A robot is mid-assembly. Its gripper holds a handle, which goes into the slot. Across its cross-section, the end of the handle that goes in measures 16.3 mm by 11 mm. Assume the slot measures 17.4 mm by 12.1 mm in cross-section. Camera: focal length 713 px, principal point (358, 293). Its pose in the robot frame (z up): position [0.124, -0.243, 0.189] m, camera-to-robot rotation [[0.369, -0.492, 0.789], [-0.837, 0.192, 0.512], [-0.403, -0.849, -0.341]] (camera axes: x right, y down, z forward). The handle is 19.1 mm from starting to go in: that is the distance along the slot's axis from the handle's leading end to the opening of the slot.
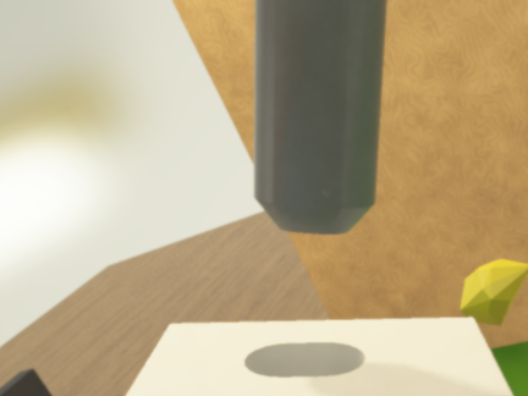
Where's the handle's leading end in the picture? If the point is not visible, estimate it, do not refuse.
(313, 228)
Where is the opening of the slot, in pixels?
(305, 358)
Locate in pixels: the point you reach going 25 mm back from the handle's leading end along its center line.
(320, 31)
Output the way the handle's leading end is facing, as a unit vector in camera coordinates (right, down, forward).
[-0.05, 0.95, 0.30]
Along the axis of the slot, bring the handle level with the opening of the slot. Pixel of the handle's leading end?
(318, 358)
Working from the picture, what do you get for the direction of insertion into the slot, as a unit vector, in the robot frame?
[-0.21, 0.34, -0.92]
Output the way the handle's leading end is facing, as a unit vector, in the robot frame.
[-0.25, 0.38, -0.89]
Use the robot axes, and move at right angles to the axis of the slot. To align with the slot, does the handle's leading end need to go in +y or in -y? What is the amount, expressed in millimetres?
+y, 1.5 mm
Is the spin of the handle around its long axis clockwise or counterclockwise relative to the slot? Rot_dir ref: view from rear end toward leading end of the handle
Clockwise
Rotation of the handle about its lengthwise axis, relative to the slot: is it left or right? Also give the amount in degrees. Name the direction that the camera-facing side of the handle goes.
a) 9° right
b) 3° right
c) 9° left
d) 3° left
c
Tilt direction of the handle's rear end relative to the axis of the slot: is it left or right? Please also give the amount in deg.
Right, 4°
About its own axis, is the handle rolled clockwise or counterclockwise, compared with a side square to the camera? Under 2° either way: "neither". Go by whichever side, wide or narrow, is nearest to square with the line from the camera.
Clockwise
